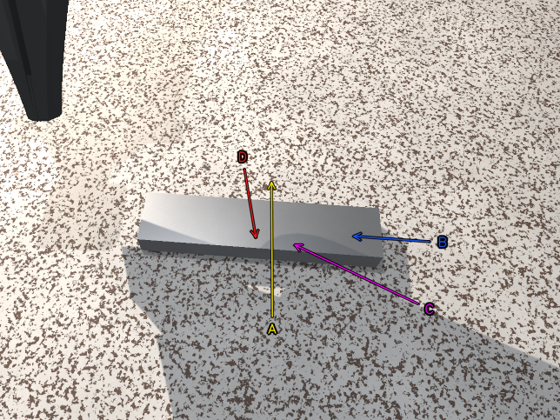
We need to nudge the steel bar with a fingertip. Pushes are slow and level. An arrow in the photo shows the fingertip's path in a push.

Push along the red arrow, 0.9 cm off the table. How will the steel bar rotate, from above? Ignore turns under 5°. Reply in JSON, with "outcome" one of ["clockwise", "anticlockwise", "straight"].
{"outcome": "anticlockwise"}
